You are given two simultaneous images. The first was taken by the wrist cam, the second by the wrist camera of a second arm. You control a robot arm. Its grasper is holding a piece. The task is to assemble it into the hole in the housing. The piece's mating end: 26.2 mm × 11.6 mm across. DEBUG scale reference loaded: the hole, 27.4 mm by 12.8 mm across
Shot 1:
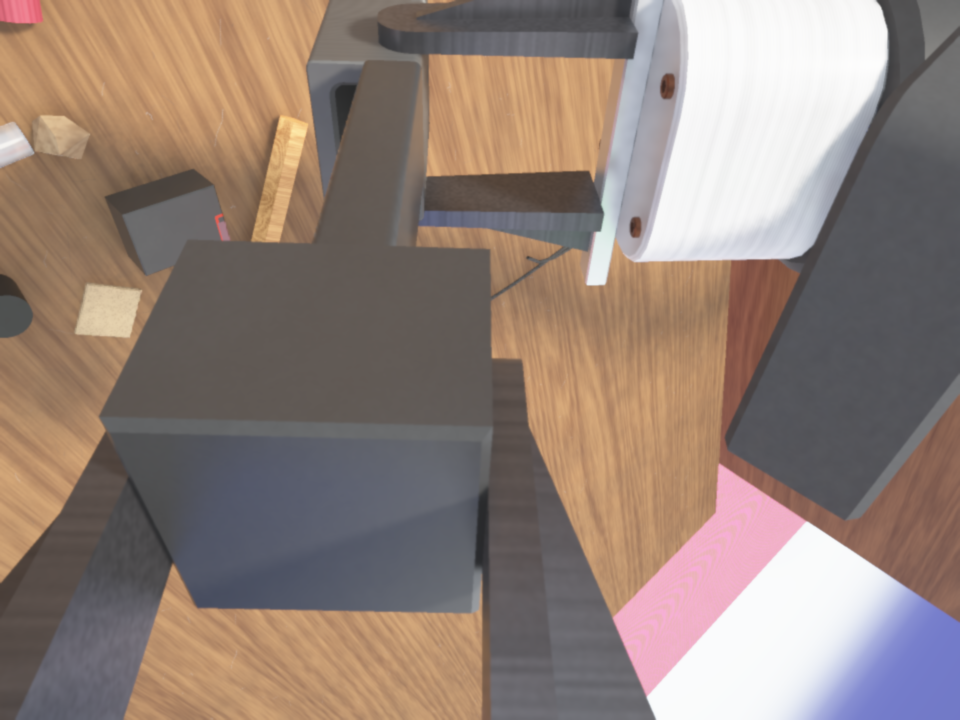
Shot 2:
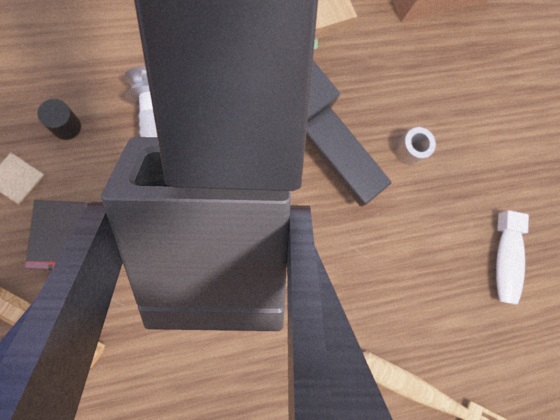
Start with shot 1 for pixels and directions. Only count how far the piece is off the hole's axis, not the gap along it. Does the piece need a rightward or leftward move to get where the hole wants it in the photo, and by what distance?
Leftward, 4.5 mm

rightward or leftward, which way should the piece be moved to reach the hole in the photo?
leftward

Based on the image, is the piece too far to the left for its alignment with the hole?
No

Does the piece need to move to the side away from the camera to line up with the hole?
Yes

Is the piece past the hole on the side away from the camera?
No
